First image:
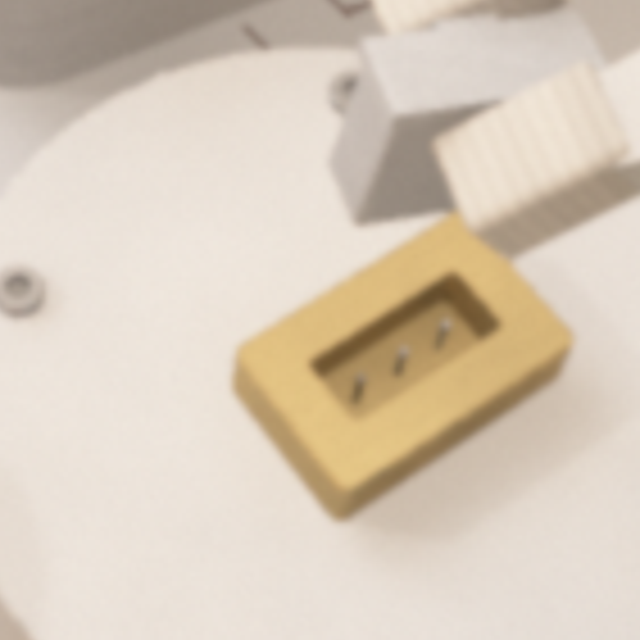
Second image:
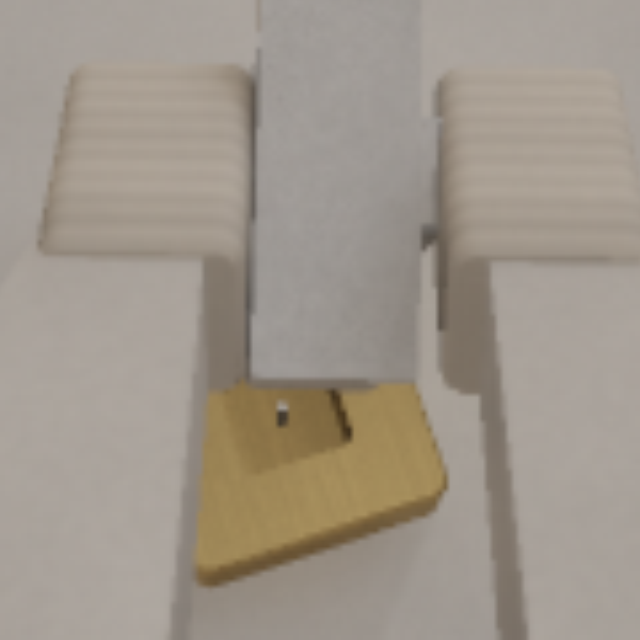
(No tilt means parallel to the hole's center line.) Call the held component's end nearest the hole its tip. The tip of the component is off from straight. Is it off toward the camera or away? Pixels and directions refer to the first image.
toward
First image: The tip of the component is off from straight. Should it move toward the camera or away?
away
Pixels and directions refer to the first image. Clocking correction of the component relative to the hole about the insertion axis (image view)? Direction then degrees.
CCW 19 deg
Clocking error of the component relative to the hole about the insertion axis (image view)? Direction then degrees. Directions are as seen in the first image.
CW 19 deg
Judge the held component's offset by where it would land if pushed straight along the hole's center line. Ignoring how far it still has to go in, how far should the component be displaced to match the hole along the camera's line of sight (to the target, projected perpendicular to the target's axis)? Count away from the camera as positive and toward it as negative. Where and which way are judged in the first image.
-3.1 mm
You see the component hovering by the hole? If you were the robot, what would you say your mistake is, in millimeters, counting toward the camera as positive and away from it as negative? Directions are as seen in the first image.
-3.1 mm
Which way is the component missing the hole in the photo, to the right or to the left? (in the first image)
It's missing it to the left.
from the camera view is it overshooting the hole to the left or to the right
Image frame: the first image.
to the left
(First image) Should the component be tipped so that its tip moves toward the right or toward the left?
Its tip should move toward the right.
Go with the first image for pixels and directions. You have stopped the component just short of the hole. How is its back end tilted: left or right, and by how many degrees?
Right, 5°
